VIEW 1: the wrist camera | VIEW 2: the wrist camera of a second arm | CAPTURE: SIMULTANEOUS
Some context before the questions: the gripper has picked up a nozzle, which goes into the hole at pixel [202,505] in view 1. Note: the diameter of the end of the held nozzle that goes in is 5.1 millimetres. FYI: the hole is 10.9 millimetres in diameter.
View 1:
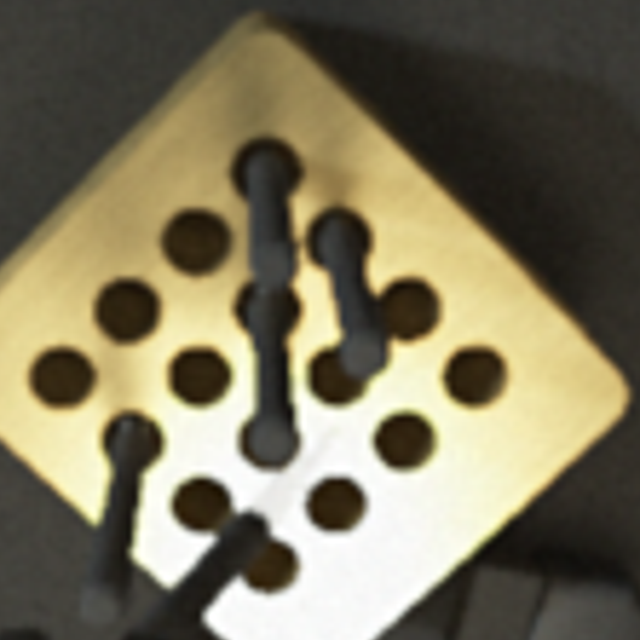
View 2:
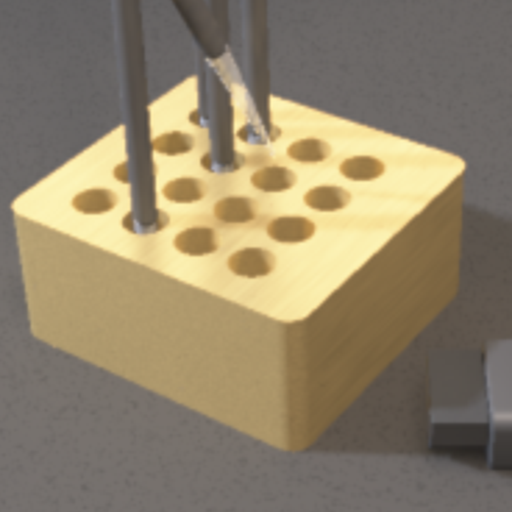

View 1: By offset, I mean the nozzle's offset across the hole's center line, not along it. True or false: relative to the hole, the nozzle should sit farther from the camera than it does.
True
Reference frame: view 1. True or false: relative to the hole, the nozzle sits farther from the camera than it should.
False
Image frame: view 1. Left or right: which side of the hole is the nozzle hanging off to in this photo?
right
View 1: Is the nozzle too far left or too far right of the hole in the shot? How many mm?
Right, 20 mm
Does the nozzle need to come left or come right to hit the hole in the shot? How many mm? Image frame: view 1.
Left, 20 mm
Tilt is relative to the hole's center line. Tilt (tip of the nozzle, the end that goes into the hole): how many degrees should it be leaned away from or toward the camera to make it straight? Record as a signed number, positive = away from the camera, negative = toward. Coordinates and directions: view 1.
4.8°
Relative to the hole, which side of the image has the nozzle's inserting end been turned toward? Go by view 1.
Right
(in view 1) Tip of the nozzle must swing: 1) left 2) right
1
